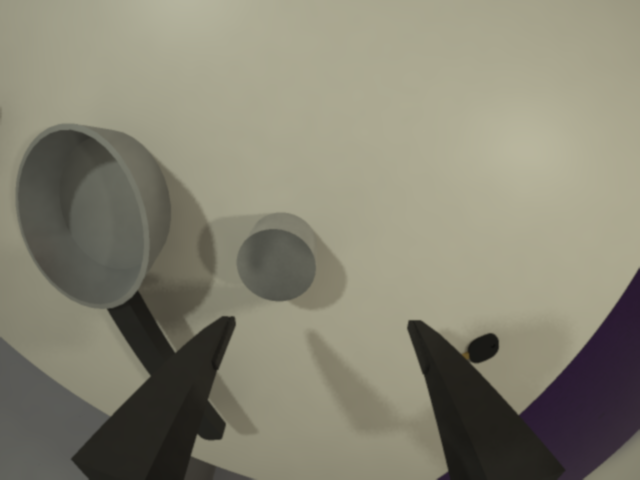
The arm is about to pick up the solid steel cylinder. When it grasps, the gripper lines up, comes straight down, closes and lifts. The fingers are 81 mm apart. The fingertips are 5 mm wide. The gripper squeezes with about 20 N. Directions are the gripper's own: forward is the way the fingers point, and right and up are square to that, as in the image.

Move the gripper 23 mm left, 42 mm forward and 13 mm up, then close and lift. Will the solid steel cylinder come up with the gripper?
Yes.

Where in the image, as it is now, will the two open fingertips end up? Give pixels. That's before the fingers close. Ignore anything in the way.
[214, 258] and [354, 261]

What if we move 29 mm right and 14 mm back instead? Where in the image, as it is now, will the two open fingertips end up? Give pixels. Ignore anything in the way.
[293, 343] and [472, 339]

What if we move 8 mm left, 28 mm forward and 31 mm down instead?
[240, 334] and [376, 338]
